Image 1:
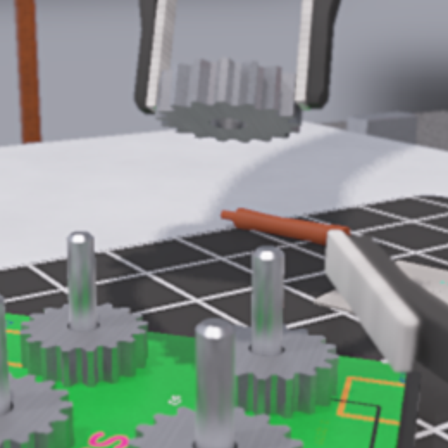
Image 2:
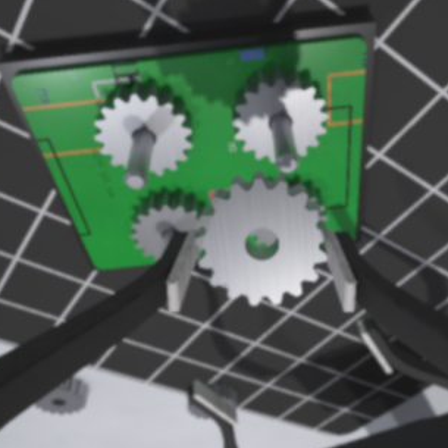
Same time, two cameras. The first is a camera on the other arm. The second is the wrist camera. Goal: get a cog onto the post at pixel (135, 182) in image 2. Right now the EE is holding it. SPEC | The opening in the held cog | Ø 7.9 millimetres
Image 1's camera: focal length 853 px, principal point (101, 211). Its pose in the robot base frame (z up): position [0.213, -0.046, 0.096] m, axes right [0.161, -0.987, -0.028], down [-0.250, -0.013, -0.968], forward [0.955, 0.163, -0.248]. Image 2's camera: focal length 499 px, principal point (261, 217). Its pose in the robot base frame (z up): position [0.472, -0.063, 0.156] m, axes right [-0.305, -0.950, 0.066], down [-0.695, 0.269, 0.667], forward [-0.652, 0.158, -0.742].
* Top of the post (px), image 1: (80, 233)
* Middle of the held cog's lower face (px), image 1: (227, 123)
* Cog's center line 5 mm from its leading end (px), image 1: (229, 100)
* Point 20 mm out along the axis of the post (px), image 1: (77, 147)
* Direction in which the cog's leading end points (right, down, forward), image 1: [-0.11, 0.98, -0.17]
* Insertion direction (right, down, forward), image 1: [0.03, 0.97, 0.25]
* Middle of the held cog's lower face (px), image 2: (262, 232)
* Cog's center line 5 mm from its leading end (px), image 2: (262, 239)
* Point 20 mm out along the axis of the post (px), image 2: (125, 230)
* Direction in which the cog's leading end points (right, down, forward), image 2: [0.00, -0.29, 0.96]
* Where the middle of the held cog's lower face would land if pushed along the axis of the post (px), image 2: (255, 167)
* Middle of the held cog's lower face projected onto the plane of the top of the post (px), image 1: (226, 245)
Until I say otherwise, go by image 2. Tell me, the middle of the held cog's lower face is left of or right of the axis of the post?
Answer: Right
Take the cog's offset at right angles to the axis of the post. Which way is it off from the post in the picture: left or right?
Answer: Right
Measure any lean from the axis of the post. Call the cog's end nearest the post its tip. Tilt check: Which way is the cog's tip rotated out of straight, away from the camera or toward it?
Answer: The tip is rotated 25° away from the camera.
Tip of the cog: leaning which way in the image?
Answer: Right
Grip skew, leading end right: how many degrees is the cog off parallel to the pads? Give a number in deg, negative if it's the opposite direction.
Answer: 0
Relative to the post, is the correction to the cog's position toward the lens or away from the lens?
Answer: Away from the lens
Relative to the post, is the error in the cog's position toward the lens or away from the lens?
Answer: Toward the lens
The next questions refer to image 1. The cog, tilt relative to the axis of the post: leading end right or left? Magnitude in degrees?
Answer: Left, 7°
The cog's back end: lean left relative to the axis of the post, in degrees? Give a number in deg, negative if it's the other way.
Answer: -7
